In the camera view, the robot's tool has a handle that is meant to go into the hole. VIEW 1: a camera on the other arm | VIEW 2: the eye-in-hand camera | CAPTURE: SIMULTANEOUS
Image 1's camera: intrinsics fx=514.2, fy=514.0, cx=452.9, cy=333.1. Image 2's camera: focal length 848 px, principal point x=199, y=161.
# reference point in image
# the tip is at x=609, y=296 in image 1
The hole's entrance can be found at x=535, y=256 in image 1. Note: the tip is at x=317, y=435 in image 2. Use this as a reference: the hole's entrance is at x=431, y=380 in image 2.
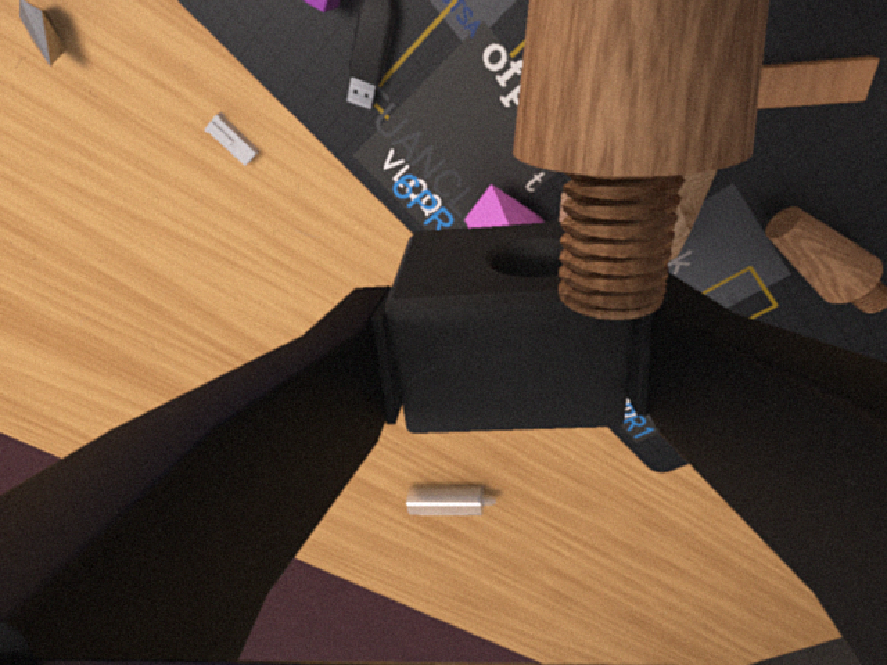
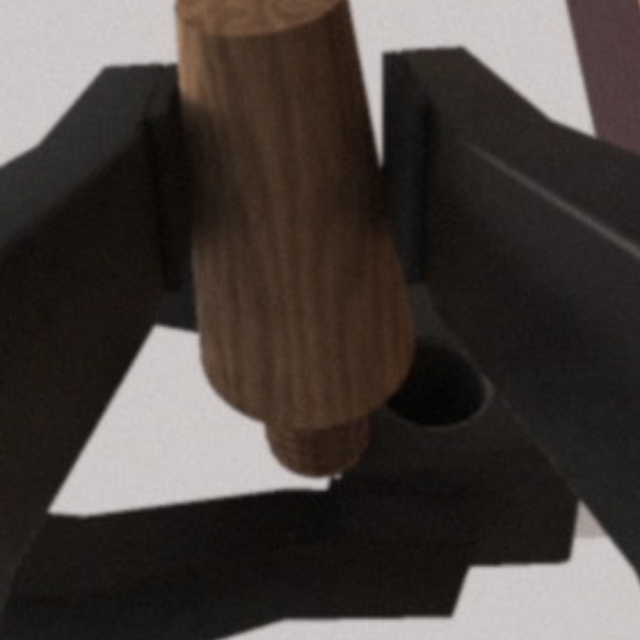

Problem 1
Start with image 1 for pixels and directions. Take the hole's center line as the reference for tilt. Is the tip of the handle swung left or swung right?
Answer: It's swung left.
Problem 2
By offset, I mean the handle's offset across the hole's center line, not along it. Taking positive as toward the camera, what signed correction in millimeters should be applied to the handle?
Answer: -17.2 mm
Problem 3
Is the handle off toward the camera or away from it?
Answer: toward
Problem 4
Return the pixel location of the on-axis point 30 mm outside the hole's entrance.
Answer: x=534, y=78
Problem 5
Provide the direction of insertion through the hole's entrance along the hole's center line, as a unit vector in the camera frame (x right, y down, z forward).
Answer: [0.09, 0.86, 0.51]
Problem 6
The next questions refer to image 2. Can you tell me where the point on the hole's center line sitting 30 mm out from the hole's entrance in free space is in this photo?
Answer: x=430, y=237
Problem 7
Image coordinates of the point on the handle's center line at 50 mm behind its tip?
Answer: x=283, y=181
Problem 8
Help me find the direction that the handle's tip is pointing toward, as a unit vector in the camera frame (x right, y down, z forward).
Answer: [0.16, 0.80, 0.58]
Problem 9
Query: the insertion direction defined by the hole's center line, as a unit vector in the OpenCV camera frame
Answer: [0.16, 0.82, 0.55]
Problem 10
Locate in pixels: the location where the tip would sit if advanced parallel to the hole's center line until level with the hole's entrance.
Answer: x=317, y=437
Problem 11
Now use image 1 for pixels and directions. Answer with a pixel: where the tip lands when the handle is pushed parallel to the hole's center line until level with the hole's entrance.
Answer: x=609, y=298
